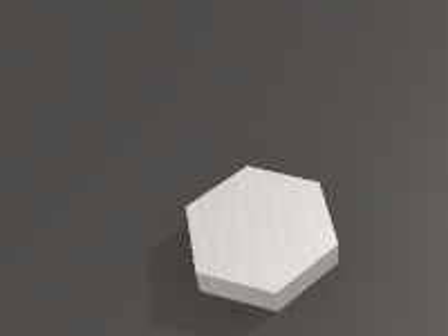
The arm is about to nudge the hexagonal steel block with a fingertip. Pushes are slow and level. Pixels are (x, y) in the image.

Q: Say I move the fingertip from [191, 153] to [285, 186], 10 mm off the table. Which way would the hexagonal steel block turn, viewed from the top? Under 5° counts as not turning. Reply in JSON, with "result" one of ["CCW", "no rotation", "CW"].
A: {"result": "CW"}
